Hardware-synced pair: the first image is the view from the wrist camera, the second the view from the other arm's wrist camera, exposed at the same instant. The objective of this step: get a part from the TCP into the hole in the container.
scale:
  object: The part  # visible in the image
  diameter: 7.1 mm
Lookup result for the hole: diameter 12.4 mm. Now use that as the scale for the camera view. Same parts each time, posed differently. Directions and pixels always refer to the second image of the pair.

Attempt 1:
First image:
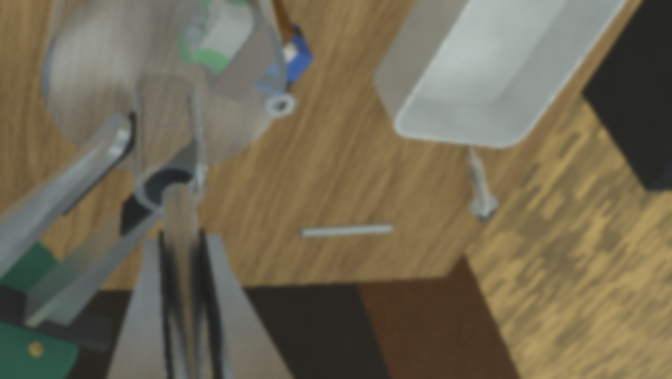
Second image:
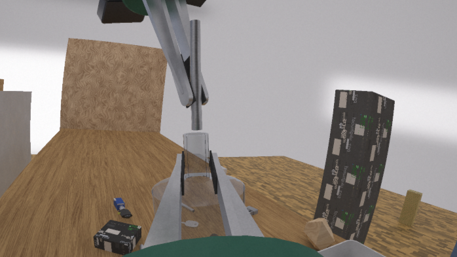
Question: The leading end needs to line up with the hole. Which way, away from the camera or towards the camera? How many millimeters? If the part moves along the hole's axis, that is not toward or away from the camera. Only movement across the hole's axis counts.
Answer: Towards, 1.4 mm
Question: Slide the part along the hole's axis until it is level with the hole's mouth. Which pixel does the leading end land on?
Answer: (197, 133)
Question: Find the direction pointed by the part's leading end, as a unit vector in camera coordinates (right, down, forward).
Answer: [0.02, 0.99, 0.14]

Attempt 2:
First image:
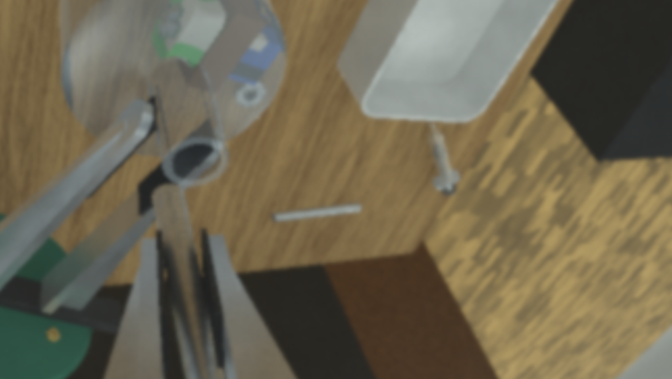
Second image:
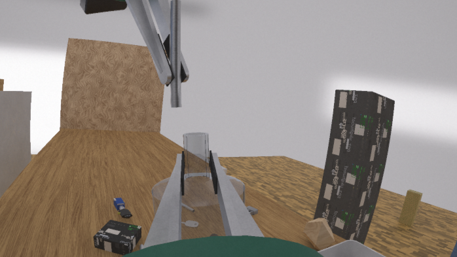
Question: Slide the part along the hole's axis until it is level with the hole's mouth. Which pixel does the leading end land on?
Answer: (177, 134)
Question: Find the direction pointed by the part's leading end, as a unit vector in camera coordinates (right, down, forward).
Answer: [0.02, 0.99, 0.14]

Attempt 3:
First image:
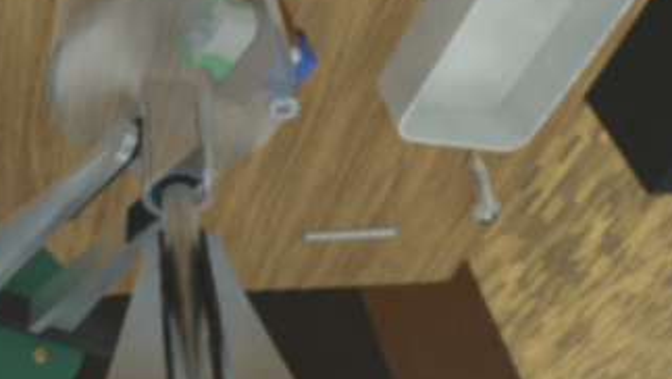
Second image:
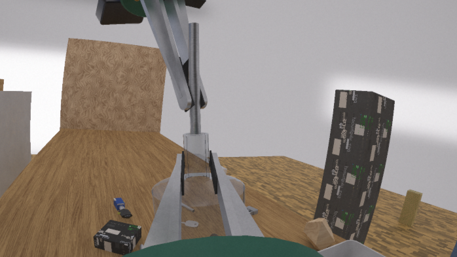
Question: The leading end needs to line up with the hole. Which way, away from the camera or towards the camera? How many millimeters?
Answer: 0.0 mm
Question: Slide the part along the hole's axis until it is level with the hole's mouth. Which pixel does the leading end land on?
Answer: (195, 133)
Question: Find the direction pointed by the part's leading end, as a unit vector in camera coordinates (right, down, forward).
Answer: [0.02, 0.99, 0.14]

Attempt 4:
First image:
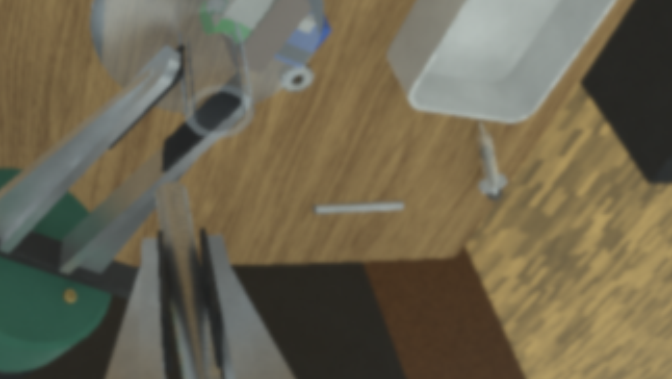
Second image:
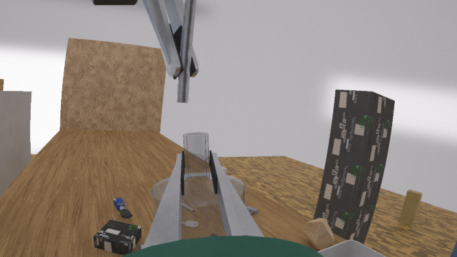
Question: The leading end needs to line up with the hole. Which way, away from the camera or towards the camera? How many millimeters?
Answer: Away, 10.9 mm
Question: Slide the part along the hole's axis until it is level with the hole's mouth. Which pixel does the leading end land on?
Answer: (183, 136)
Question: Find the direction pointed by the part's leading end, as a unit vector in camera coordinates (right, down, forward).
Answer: [-0.07, 0.99, 0.13]

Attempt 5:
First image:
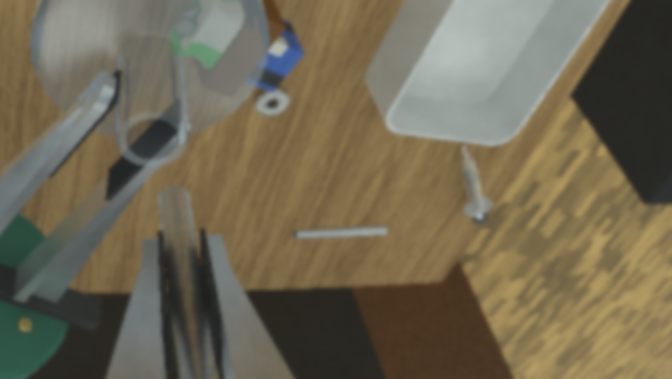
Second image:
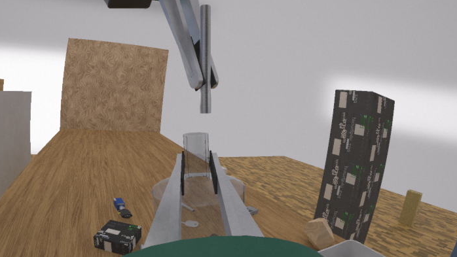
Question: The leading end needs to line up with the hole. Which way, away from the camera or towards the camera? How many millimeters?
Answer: Away, 2.2 mm
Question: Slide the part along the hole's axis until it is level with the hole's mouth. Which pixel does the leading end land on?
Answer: (206, 134)
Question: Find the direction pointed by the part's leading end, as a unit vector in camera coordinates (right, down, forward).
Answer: [0.01, 1.00, 0.09]

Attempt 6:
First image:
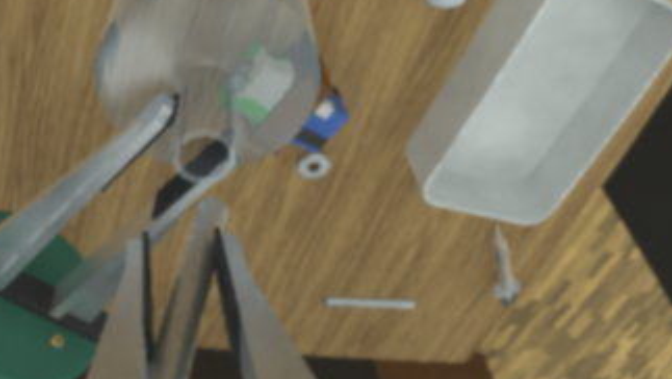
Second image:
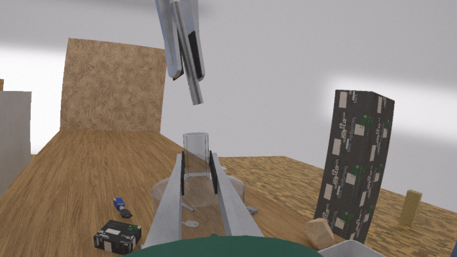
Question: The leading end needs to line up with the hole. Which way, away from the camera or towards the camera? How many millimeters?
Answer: Towards, 0.8 mm
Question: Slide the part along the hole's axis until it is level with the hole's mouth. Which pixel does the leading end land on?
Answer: (199, 133)
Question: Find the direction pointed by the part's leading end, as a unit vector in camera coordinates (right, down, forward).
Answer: [0.23, 0.97, 0.11]
